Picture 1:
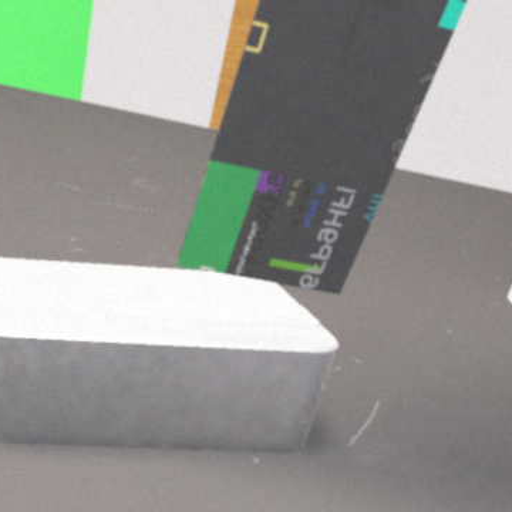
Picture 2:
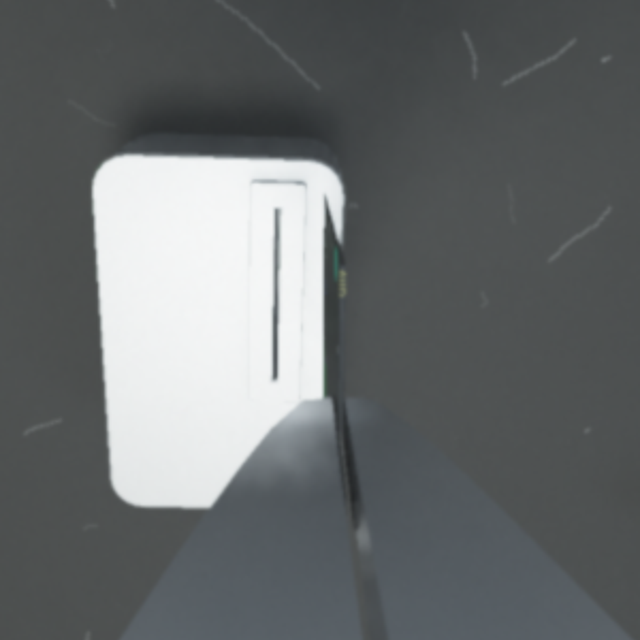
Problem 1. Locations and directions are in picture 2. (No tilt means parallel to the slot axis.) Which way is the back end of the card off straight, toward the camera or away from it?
Toward the camera, by 6°.
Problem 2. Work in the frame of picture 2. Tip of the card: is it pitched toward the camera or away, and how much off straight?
Away, 6°
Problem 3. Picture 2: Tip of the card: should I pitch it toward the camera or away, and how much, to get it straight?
Toward, 6°
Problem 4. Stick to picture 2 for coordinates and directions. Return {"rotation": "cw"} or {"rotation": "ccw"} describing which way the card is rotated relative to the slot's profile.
{"rotation": "ccw"}
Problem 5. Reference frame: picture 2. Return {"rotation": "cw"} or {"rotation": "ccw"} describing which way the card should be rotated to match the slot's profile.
{"rotation": "cw"}
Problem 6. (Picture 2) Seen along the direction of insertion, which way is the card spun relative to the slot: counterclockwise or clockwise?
It's spun counterclockwise.
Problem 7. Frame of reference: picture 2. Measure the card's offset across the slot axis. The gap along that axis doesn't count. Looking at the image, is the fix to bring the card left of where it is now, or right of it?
The fix is to bring it left.
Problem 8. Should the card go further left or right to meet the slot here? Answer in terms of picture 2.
left
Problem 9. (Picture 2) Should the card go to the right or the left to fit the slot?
It should go to the left.
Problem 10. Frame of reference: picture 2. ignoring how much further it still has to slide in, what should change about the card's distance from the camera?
make it farther
